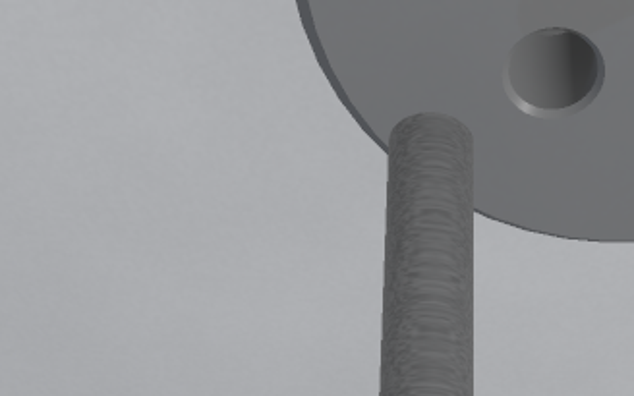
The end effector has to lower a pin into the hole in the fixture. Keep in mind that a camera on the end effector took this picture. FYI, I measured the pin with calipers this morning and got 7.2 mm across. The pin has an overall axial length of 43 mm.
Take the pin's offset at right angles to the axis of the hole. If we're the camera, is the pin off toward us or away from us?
away from us
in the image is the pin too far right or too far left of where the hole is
too far left
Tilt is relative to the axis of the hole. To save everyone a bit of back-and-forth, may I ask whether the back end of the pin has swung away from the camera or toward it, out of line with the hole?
Away
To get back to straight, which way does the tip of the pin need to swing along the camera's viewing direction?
Away from the camera
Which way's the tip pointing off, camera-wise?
Toward the camera.
